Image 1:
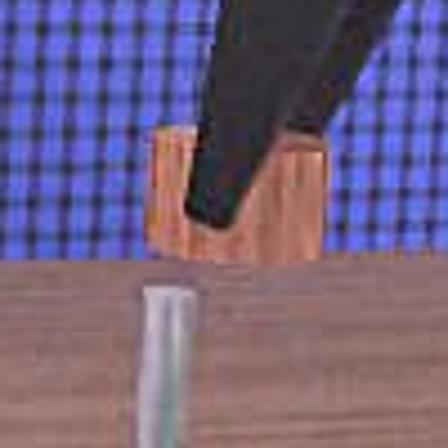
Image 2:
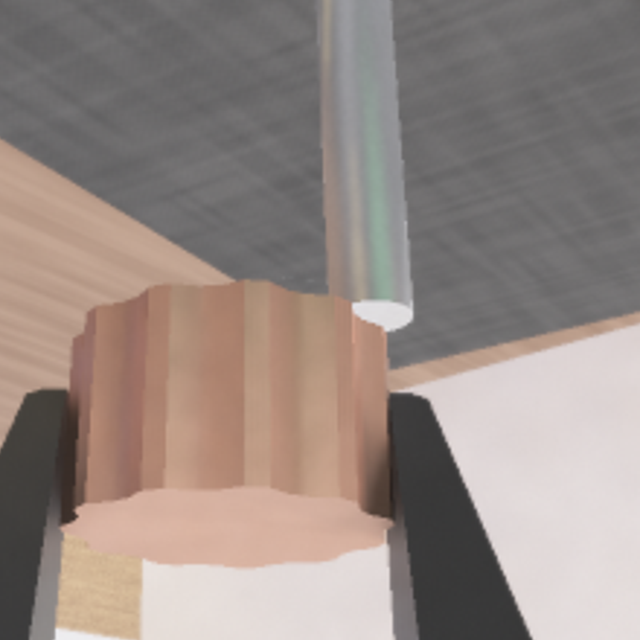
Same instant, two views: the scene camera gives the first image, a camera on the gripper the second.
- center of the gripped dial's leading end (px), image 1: (233, 248)
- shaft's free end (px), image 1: (169, 292)
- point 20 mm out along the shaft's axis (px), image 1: (177, 157)
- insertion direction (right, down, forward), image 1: [-0.06, 0.99, 0.14]
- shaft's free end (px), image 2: (371, 317)
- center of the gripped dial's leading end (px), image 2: (229, 345)
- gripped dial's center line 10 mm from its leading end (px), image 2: (228, 456)
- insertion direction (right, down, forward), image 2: [0.00, -0.90, 0.43]
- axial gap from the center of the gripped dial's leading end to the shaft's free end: 5 mm
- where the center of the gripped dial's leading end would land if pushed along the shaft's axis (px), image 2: (229, 293)
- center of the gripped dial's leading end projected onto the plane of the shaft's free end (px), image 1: (231, 280)

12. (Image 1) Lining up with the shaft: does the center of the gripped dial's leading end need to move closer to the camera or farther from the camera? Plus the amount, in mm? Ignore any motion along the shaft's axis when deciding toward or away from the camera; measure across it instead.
11 mm closer

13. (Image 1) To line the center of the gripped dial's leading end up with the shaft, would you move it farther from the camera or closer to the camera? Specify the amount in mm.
11 mm closer

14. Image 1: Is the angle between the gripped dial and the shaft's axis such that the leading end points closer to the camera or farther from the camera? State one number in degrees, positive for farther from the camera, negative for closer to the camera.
-1
